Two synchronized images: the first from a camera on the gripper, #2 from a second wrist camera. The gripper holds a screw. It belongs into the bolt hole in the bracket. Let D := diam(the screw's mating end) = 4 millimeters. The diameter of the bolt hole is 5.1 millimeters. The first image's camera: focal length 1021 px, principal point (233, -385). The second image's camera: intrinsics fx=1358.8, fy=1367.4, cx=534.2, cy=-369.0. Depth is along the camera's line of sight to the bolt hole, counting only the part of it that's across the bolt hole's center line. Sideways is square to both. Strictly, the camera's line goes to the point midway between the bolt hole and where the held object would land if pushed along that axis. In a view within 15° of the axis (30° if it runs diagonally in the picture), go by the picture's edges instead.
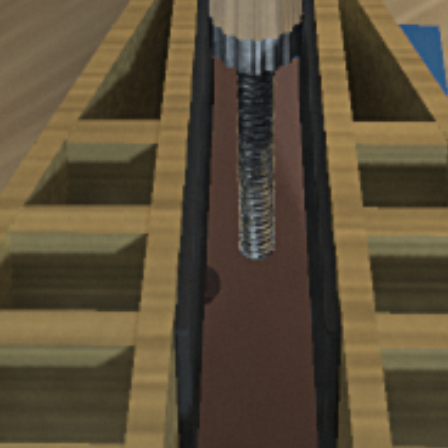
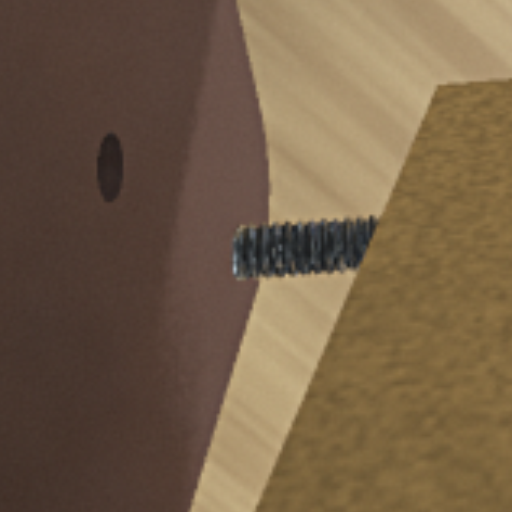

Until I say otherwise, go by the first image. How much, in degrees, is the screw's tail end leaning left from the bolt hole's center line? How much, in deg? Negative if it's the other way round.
-2
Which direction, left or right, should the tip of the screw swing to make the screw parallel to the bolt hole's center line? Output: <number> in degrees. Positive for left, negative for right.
-2
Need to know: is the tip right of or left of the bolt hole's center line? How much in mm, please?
Right, 7 mm
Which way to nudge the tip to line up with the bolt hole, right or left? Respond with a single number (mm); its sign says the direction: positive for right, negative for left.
-7
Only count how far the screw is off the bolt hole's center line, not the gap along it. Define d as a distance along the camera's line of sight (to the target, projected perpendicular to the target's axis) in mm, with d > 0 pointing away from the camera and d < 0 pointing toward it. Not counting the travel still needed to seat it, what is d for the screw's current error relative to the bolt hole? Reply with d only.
-3
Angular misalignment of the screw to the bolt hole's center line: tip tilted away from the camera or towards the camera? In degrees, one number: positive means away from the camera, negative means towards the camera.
0
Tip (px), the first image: (256, 245)
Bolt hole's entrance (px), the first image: (198, 285)
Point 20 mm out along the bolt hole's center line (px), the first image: (186, 149)
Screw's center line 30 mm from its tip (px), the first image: (255, 20)
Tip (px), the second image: (237, 252)
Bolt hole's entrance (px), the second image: (110, 167)
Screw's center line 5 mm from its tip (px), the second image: (302, 248)
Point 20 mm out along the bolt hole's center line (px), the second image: (367, 138)
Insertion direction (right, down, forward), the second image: [-0.99, 0.13, 0.06]
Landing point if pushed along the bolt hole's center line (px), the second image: (123, 265)
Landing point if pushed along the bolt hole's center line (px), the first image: (260, 304)
